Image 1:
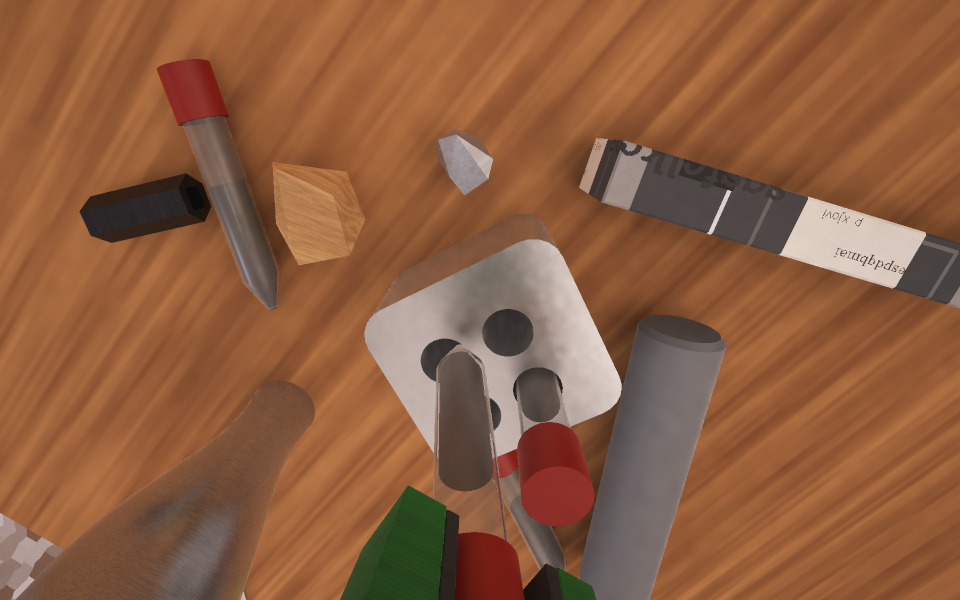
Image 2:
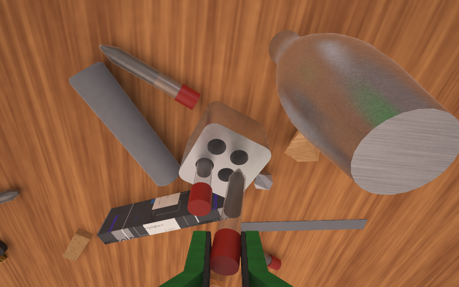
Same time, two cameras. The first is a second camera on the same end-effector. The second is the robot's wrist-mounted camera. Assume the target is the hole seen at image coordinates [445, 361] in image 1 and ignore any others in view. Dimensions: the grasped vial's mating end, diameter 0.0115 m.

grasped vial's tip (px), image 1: [459, 349]
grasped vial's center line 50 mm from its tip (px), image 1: [468, 512]
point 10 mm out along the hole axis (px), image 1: [442, 379]
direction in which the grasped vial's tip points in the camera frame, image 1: [-0.05, -0.43, 0.90]
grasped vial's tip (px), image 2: [238, 170]
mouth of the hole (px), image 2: [239, 157]
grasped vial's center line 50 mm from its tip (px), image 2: [230, 224]
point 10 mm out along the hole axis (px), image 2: [239, 166]
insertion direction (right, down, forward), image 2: [0.00, -0.53, 0.85]
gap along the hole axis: 5.1 mm
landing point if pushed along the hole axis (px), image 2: [238, 165]
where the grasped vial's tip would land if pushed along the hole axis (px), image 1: [460, 341]
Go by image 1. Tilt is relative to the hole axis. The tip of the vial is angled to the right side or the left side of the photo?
It is angled to the left side.
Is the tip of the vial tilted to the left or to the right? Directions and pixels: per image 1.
The tip is tilted to the left.
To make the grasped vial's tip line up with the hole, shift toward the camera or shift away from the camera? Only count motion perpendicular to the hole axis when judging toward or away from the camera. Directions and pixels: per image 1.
away
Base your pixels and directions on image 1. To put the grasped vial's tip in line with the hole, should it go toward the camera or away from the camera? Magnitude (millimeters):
away, 6.5 mm
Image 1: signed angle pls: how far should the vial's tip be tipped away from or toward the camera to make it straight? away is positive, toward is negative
+6°
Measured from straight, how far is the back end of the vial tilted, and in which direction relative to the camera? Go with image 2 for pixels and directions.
4°, toward the camera
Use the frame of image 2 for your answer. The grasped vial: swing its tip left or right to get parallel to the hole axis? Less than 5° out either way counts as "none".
left
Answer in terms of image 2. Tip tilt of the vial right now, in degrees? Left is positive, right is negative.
-8°
